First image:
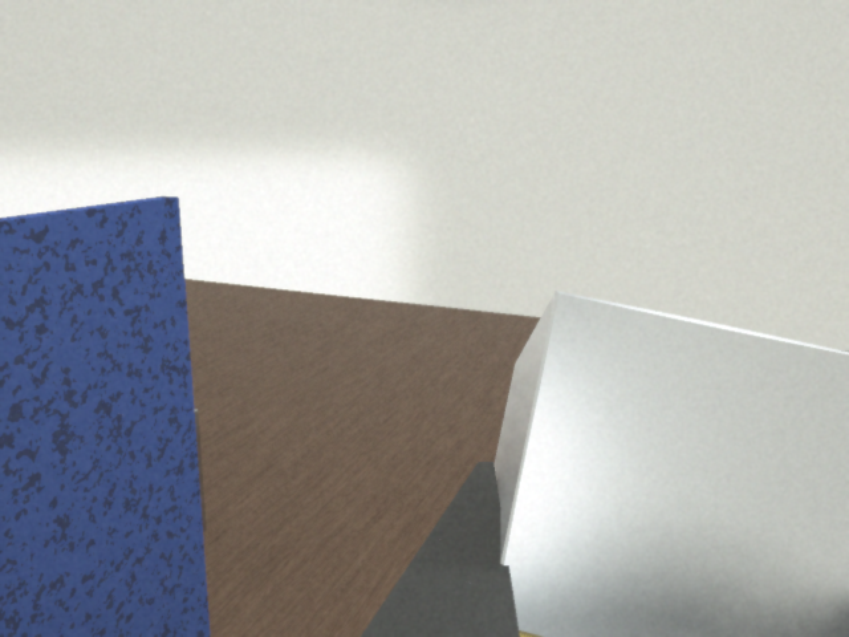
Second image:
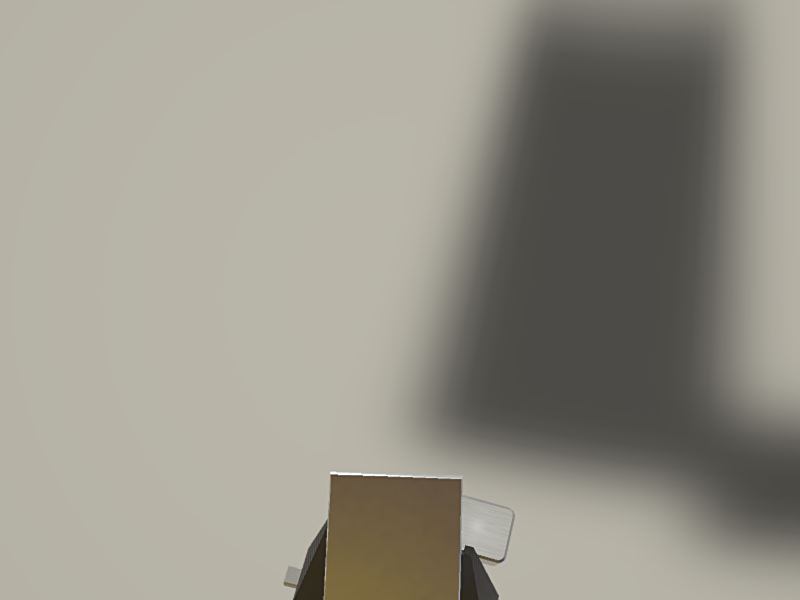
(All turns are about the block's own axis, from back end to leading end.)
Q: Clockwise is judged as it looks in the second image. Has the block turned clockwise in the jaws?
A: no
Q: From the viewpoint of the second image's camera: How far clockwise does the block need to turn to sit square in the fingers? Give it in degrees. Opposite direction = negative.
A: 10.8
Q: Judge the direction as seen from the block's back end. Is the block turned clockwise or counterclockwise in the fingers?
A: clockwise
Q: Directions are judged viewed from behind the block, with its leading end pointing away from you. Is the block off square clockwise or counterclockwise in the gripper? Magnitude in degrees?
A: 10.8° clockwise
